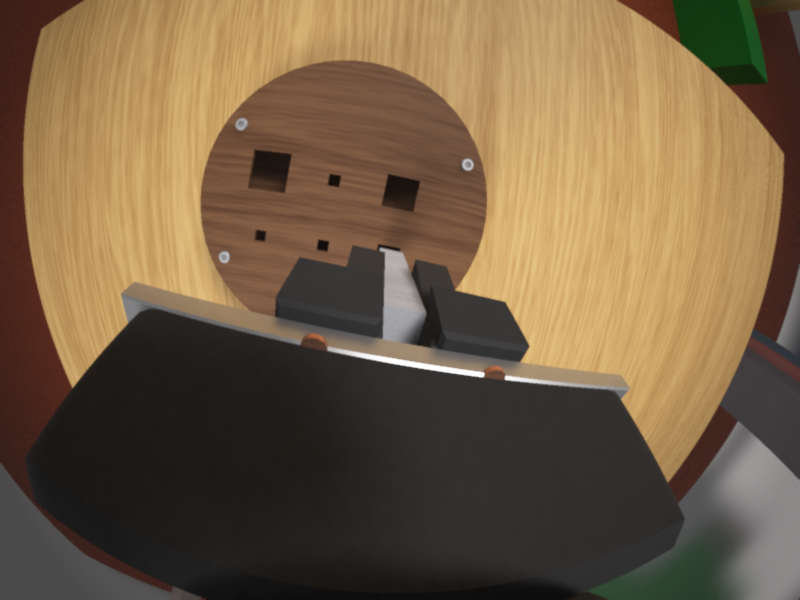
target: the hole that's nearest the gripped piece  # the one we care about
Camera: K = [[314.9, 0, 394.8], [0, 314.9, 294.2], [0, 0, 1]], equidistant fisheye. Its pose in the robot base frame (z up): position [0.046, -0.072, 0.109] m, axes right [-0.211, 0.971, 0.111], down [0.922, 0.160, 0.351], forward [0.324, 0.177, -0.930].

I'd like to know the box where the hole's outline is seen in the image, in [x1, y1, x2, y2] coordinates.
[373, 243, 400, 269]

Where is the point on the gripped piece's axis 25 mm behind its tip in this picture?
[391, 278]

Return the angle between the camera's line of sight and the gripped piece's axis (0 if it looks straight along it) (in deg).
14

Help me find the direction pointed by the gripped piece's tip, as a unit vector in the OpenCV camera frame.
[-0.06, -0.34, 0.94]

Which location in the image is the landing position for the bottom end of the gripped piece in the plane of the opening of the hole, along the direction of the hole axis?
[387, 257]

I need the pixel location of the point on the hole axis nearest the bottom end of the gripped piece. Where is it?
[388, 261]

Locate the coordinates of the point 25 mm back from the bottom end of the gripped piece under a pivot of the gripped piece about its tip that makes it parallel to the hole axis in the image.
[395, 279]

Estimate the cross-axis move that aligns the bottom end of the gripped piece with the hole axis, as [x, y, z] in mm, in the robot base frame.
[0.0, 0.0, 0.0]

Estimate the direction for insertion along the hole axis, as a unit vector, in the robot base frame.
[0.00, 0.00, -1.00]

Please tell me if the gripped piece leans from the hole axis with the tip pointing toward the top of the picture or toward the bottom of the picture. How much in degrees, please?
1° down

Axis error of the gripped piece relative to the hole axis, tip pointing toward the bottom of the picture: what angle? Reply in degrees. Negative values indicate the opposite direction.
1

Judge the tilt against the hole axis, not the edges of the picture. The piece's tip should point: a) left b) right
a

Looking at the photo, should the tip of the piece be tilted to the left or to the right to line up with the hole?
To the left.
